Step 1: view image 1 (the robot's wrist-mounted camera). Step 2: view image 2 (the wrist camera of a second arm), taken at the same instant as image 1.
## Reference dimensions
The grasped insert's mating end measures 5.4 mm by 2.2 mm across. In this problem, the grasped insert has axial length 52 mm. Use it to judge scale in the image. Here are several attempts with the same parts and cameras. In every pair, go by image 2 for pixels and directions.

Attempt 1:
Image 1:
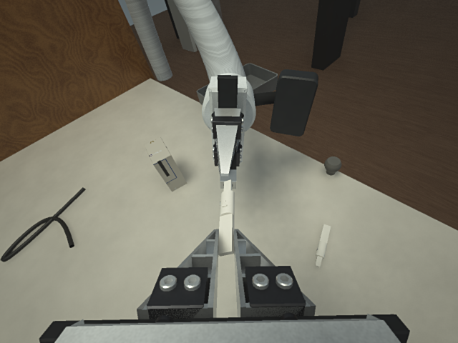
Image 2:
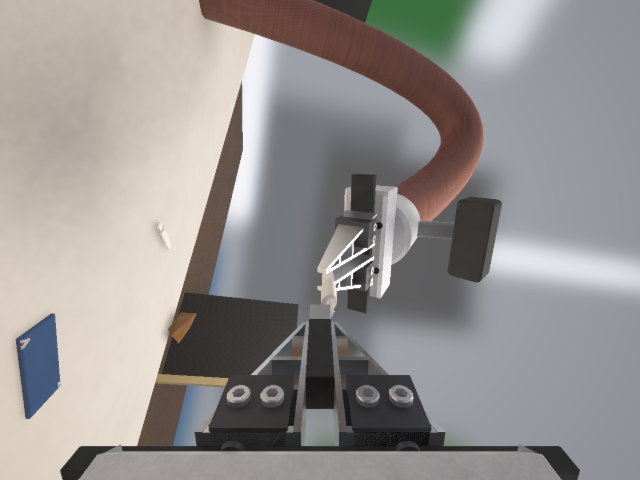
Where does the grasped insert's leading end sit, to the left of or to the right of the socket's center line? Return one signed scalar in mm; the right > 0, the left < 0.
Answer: +4.1
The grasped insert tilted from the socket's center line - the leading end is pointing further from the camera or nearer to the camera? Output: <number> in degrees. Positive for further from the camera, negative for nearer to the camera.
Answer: 0
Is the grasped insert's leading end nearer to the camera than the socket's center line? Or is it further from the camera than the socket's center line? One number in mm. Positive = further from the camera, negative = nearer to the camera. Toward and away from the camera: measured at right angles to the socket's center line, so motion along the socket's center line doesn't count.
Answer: +0.1
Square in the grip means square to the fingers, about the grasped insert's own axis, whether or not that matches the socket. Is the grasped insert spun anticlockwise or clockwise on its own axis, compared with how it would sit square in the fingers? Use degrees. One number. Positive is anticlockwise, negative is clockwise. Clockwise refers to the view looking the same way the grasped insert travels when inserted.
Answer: +26
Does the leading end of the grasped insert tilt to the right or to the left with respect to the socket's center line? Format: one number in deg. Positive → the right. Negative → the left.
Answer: 0
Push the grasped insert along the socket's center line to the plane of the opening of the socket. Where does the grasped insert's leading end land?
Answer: [329, 316]
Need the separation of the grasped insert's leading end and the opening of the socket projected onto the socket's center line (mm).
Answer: 0.2 mm

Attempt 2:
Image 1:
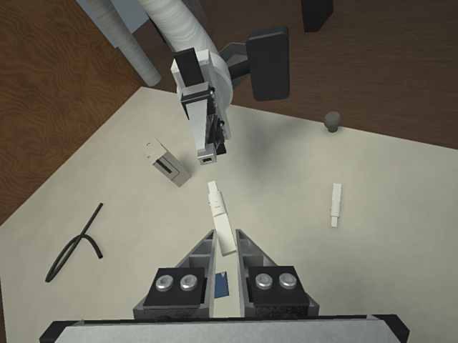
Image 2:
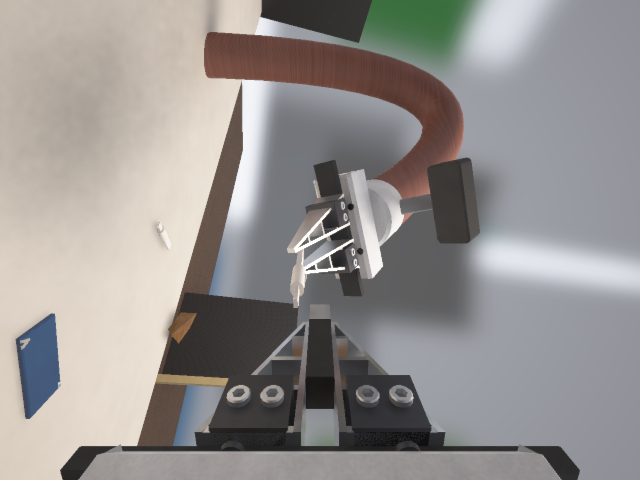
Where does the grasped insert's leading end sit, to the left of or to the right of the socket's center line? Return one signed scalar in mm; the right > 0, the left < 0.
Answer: -11.2
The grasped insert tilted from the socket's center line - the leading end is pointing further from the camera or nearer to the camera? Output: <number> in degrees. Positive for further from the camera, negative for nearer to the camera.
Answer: +10
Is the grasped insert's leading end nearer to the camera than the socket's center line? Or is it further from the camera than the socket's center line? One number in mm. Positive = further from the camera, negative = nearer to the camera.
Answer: +1.1
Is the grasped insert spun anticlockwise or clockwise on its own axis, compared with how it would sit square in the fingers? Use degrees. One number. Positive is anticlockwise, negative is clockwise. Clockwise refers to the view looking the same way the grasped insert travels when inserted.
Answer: +14
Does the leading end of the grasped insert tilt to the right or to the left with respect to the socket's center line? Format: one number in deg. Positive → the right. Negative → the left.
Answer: +1
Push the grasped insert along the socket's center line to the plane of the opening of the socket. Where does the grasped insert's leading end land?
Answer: [293, 316]
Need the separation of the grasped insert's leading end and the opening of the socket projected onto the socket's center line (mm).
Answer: 11.1 mm

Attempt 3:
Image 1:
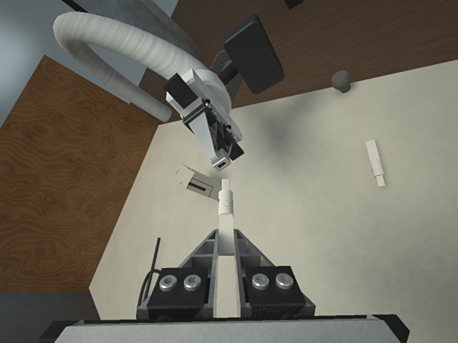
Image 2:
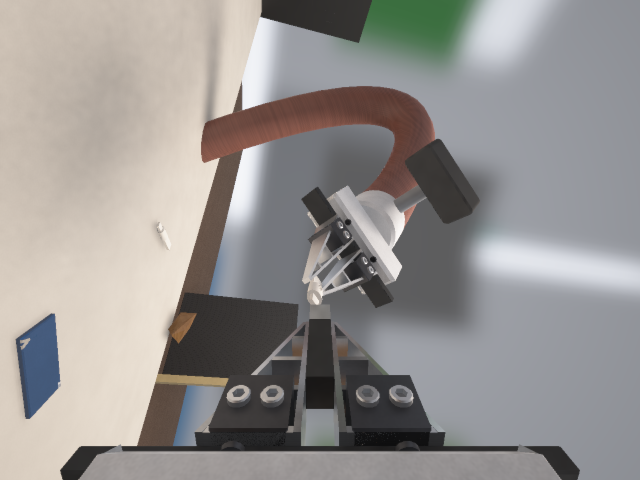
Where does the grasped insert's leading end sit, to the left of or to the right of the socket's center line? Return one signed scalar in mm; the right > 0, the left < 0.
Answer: -3.0
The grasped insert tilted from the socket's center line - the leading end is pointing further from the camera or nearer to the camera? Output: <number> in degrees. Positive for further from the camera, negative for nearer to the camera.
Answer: -11
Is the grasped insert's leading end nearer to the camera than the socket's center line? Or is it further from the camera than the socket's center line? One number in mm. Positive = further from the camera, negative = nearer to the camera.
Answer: +1.4
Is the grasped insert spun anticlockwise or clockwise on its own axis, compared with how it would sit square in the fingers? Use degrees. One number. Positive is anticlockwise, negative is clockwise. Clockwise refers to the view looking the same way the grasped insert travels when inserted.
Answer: 0
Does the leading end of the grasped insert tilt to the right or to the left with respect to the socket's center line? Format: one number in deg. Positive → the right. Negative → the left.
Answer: -1
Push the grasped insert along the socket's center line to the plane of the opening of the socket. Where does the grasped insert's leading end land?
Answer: [312, 318]
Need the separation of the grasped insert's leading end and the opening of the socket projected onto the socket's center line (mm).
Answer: 12.4 mm

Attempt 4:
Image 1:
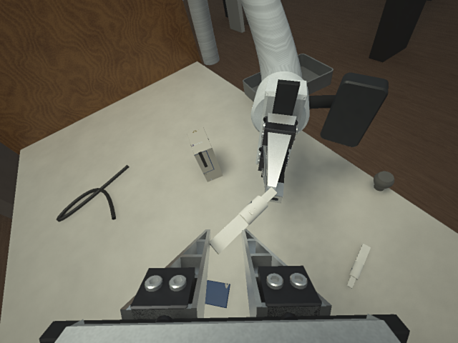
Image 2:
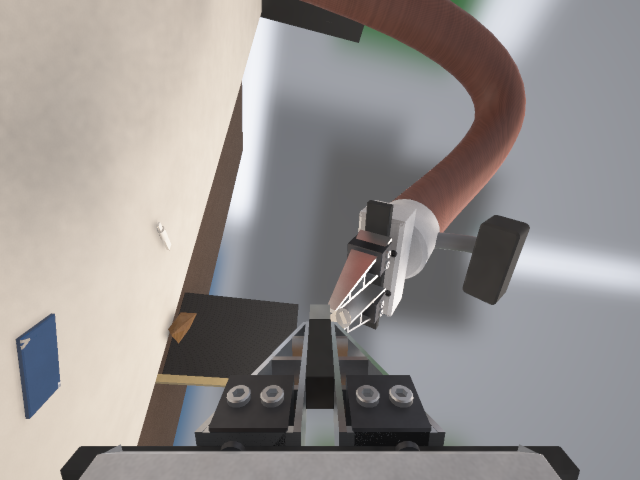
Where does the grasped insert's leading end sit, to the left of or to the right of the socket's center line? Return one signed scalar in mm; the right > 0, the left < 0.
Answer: +11.6
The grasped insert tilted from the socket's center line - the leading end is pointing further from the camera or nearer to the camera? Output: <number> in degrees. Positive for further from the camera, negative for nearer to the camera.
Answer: -33
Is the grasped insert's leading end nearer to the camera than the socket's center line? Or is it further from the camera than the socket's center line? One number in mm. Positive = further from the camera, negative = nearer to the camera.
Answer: +2.5
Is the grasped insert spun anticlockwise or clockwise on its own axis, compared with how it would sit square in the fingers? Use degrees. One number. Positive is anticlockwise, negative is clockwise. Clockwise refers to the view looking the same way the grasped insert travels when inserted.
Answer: -17
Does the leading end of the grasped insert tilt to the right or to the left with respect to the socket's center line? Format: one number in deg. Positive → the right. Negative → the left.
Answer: +7
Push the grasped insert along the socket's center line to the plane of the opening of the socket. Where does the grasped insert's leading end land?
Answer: [347, 319]
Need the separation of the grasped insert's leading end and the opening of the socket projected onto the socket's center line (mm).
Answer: 2.0 mm
